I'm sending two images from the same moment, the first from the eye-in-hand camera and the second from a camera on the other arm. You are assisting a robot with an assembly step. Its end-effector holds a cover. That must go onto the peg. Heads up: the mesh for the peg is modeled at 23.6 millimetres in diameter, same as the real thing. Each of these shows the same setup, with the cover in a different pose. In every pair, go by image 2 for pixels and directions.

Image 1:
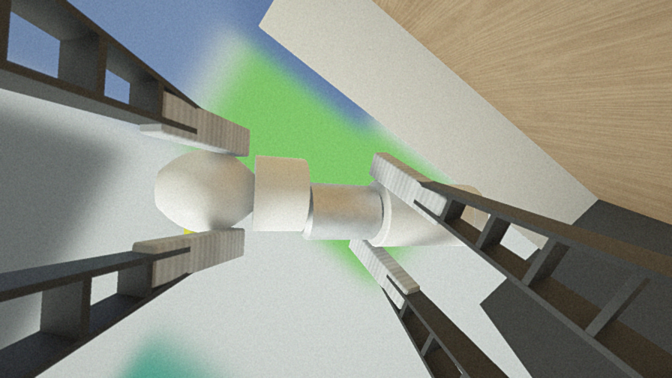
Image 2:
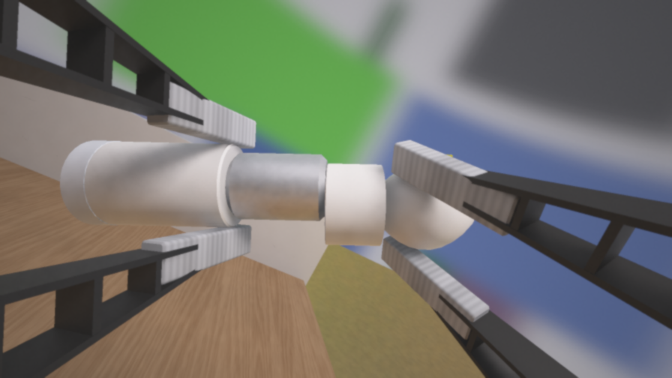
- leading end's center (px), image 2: (326, 203)

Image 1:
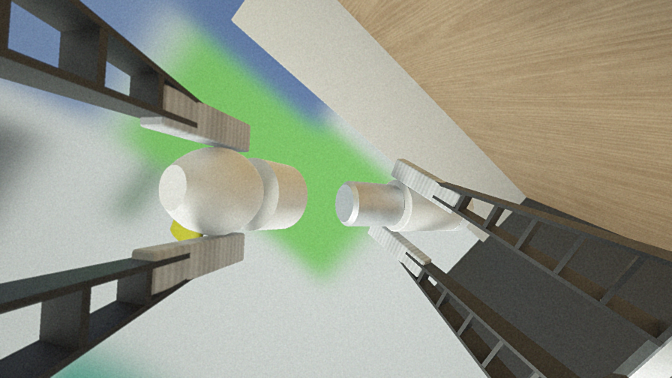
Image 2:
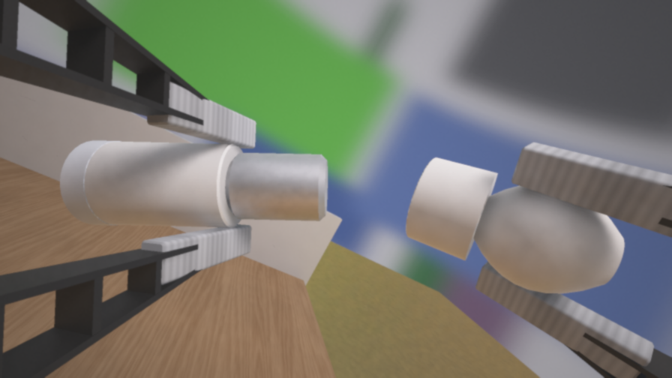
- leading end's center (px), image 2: (423, 198)

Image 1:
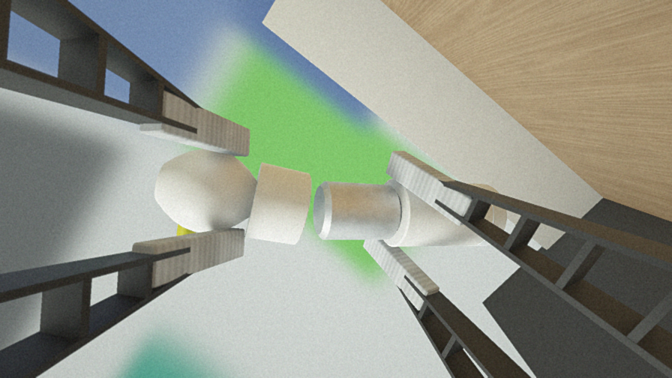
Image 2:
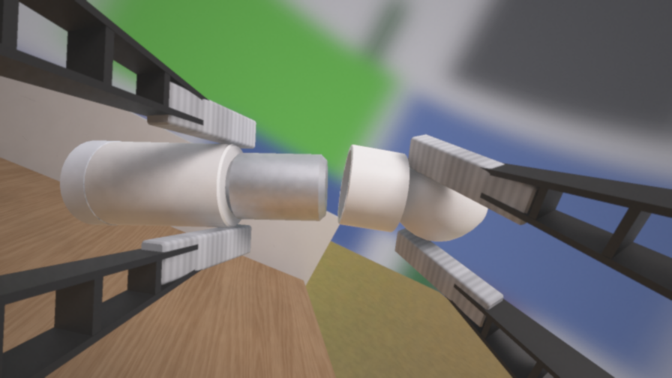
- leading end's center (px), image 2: (344, 184)

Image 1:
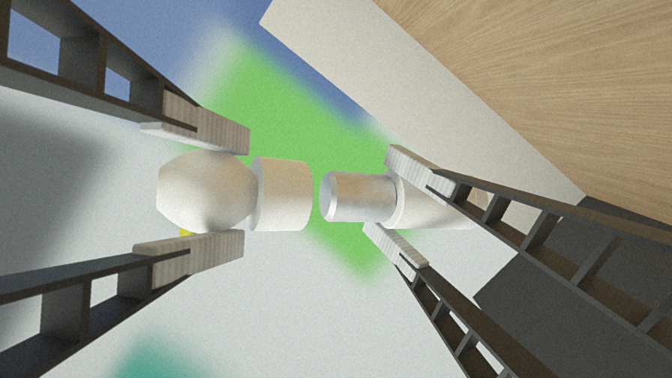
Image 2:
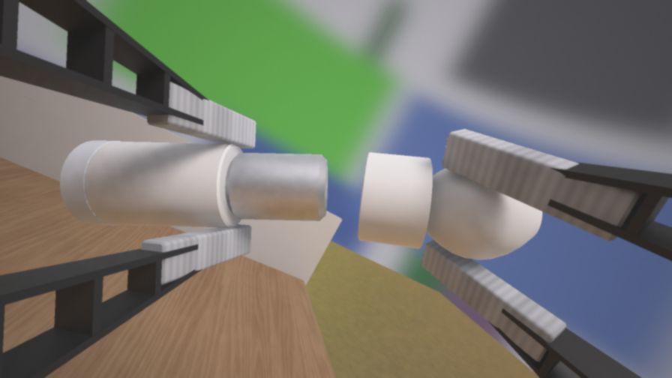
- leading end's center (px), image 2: (364, 196)
